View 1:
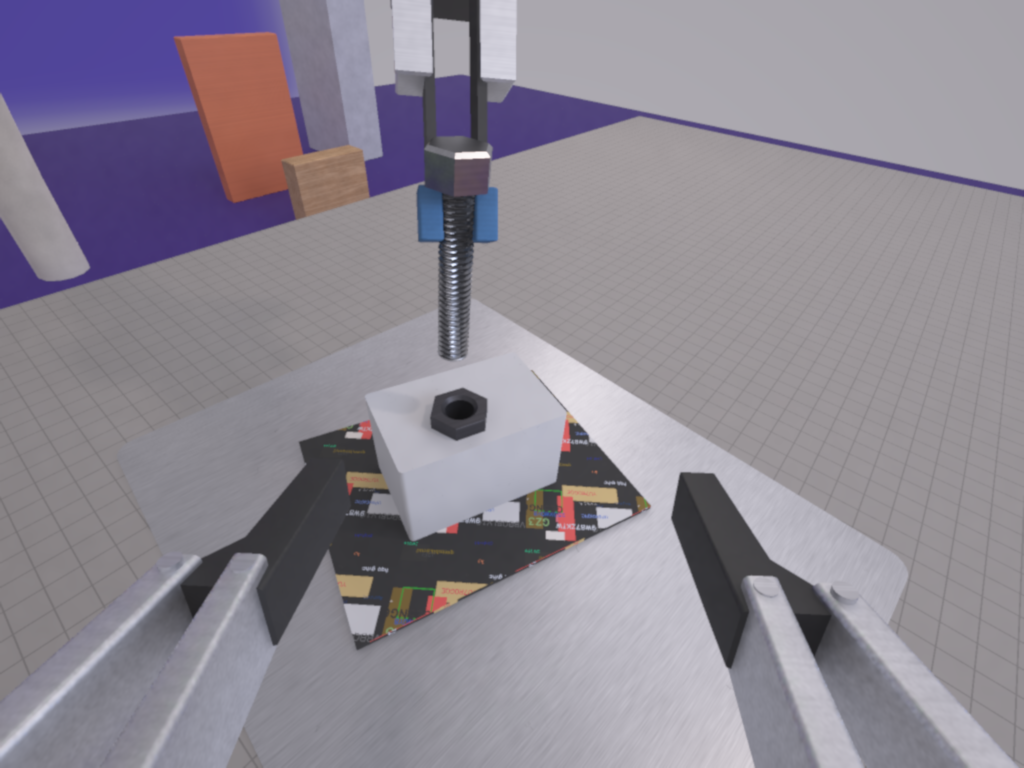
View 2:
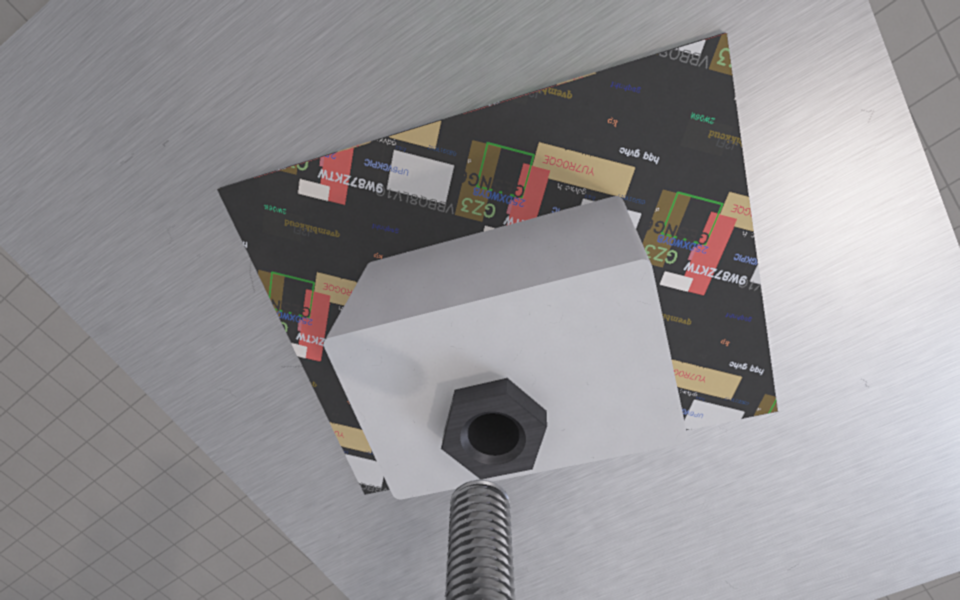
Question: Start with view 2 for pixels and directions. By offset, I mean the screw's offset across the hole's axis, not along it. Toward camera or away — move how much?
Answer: 5 mm away from the camera.
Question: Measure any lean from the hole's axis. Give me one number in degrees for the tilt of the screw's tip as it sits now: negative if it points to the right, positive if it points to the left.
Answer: +3.6°
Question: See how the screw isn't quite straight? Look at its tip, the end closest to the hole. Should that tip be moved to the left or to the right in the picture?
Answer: Right
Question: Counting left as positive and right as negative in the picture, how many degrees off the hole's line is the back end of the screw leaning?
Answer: -3.6°
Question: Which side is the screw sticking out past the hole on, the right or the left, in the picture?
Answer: left
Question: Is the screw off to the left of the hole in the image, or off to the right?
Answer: It's off to the left.
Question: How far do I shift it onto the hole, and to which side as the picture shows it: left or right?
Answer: 2 mm to the right
